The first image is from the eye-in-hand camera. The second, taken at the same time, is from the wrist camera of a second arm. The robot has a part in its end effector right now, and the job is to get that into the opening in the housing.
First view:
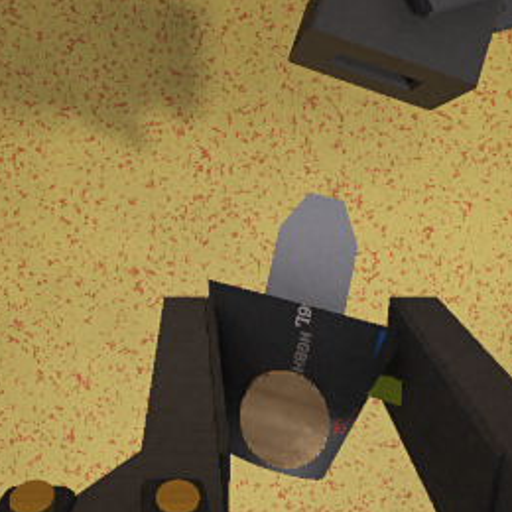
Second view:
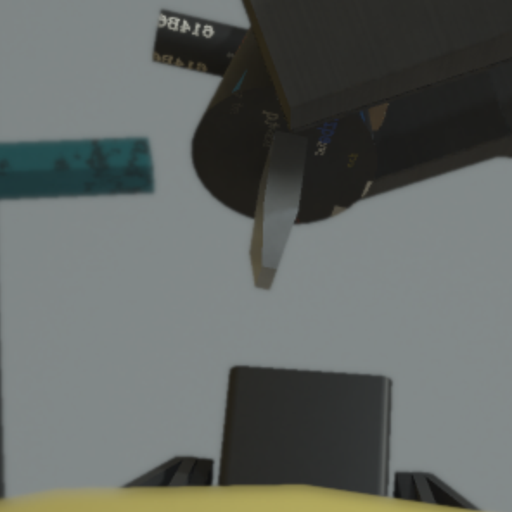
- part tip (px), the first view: [325, 197]
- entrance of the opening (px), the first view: [374, 72]
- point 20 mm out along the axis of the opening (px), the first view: [340, 175]
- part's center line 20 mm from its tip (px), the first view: [303, 303]
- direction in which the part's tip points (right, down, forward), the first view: [0.25, -0.95, 0.21]
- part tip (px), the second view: [265, 278]
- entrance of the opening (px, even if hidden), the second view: [307, 427]
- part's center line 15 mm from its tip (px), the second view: [279, 190]
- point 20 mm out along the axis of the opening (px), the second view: [315, 303]
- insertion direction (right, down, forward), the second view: [-0.04, 0.88, -0.47]
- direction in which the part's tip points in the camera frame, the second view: [-0.10, 0.92, -0.39]
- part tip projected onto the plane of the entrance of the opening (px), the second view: [252, 423]
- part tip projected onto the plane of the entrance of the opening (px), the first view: [362, 82]

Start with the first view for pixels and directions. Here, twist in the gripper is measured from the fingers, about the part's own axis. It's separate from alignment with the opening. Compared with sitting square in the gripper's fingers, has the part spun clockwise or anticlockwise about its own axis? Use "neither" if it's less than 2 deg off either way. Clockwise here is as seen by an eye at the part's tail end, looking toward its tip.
anticlockwise

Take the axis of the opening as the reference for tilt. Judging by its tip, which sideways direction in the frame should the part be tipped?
Right

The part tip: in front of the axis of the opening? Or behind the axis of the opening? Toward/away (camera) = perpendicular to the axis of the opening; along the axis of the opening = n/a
behind

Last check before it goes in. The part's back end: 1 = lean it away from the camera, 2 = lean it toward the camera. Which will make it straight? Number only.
1

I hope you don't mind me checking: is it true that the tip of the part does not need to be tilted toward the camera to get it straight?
No

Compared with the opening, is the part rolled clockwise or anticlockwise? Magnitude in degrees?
9.3 deg anticlockwise
